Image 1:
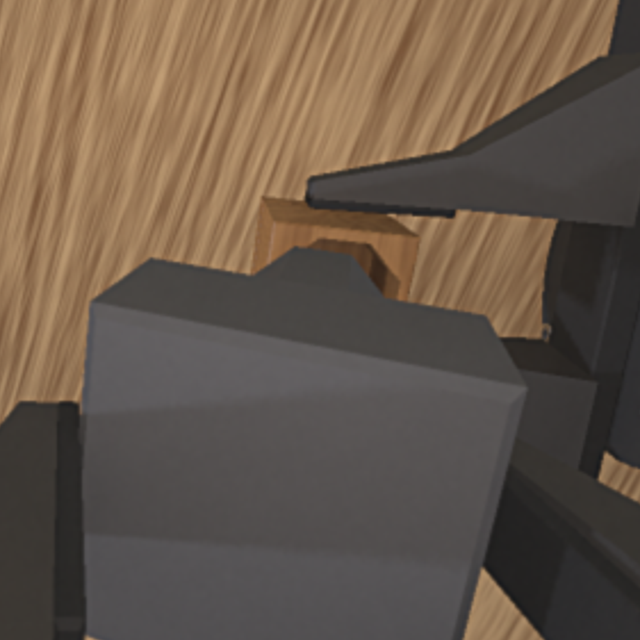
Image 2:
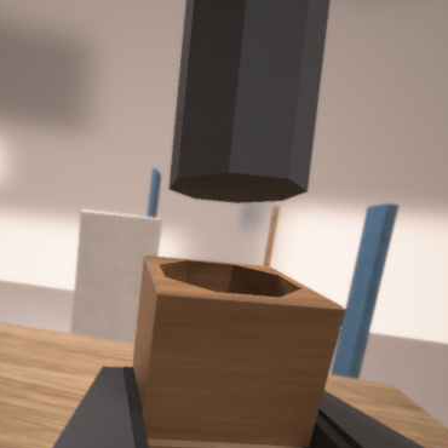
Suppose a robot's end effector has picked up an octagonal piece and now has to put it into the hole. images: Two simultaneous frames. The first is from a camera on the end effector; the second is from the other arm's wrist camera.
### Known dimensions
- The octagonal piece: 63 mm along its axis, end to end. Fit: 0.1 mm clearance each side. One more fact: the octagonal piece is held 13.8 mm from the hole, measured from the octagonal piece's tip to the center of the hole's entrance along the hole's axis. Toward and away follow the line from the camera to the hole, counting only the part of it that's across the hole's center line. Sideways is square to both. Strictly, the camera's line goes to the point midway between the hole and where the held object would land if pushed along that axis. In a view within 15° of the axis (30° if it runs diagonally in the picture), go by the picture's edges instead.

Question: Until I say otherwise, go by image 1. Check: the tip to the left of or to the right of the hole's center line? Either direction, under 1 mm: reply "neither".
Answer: left
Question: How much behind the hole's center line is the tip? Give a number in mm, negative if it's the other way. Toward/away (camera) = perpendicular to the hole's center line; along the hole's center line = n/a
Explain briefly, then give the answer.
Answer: Image 1: tip at (312, 313), hole at (334, 298)
Image 2: tip at (234, 190), hole at (226, 275)
Let g be the gap along the axis, d the offset away from image 1's camera, and s the offset to the right in image 1
s ≈ -4.6 mm
In image 1 it looks 0.4 mm out along the axis: 0.33 g + 0.94 d + 0.05 s = 0.4
In image 2 it looks 14.8 mm out along the axis: 0.98 g - 0.16 d - 0.12 s = 14.8
Solving: g = 13.9 mm, d = -4.2 mm
Answer: -4.2
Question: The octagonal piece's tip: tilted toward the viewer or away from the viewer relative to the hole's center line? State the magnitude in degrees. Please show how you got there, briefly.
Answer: Tip at (312, 313)
50 mm back along its center line: (276, 455)
If it were straight, that would be at (388, 478)
The difference has a component of 58.4 px toward the viewer
At about 9.61 px/mm, that's 58.4 / 9.61 = 6.1 mm
Its rear end leans asin(6.1 / 50) = 7° that way, so its tip points away from the viewer
Answer: 7° away
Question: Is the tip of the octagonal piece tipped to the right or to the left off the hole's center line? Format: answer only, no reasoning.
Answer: right
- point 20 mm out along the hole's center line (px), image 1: (357, 335)
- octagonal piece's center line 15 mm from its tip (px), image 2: (243, 101)
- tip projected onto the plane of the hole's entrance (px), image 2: (221, 268)
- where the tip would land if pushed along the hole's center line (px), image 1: (301, 289)
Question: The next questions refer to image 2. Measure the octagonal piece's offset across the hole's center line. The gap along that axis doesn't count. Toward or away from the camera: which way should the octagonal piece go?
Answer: Toward the camera
